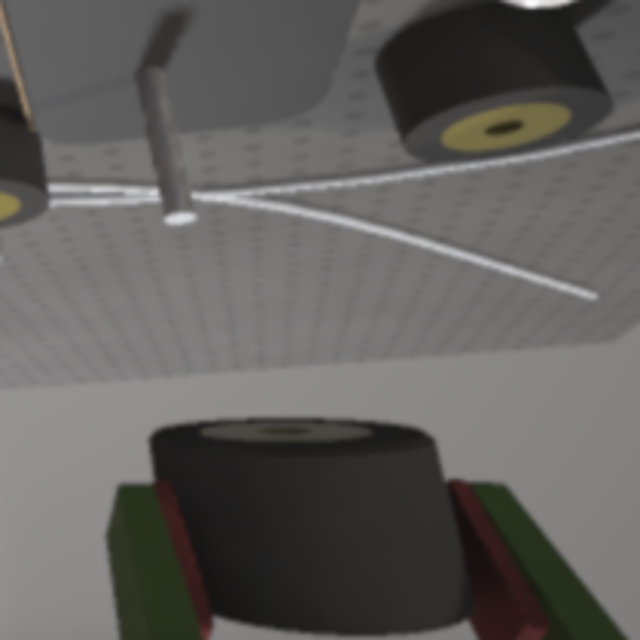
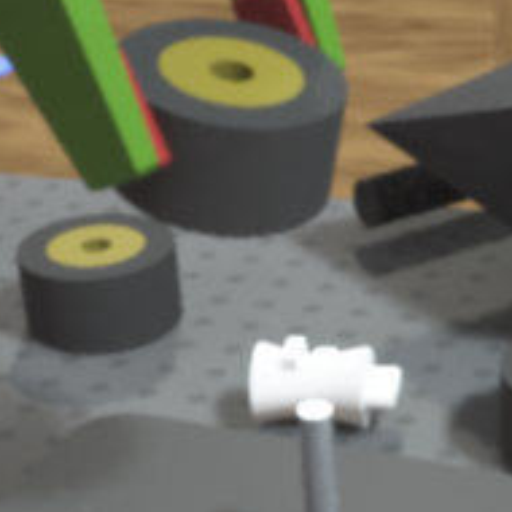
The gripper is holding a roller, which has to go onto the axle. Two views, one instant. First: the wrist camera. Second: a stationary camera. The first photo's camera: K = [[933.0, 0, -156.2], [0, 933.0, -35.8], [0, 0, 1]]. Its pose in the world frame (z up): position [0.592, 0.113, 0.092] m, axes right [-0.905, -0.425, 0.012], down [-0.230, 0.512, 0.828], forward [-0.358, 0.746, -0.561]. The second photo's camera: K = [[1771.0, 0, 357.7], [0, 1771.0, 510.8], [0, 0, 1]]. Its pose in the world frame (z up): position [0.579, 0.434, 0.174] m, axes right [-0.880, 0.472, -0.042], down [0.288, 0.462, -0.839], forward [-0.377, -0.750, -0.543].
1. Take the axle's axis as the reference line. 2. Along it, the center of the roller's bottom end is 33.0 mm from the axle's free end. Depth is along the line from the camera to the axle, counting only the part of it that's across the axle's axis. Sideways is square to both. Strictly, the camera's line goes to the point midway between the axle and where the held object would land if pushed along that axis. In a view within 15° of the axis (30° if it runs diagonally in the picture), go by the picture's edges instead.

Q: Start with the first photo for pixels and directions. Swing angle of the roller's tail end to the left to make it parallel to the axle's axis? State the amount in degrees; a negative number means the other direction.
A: -3

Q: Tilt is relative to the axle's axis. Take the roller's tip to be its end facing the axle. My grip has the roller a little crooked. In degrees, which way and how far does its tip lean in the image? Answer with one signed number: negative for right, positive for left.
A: -3°

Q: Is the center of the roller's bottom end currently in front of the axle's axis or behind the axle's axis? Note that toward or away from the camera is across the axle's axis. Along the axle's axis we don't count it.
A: In front

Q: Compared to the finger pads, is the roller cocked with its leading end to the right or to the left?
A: Left

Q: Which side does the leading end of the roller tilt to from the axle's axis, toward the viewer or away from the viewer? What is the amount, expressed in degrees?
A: Toward, 13°

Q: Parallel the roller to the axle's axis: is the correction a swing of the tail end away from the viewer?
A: No
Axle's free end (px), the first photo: (180, 218)
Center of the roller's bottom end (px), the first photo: (283, 431)
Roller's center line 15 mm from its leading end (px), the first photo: (309, 569)
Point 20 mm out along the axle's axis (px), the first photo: (209, 350)
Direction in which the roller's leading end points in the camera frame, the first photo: [-0.04, -0.93, 0.36]
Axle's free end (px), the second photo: (314, 409)
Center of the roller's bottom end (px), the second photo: (217, 180)
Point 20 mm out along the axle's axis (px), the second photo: (307, 289)
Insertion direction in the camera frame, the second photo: [0.04, 0.84, 0.54]
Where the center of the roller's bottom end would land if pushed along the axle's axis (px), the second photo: (235, 379)
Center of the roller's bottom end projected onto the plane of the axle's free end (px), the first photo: (221, 180)
